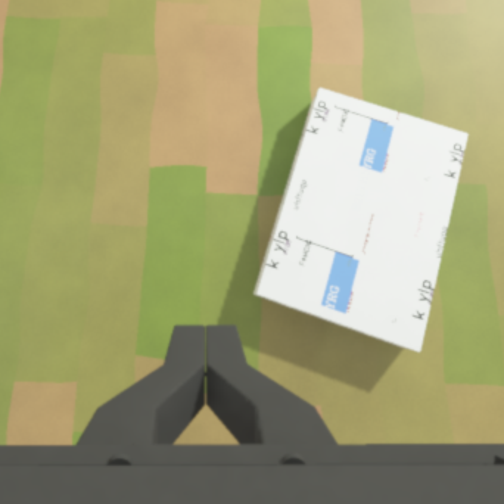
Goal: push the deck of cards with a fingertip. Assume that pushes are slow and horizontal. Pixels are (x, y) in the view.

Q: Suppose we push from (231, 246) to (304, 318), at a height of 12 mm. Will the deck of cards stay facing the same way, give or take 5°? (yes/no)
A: no
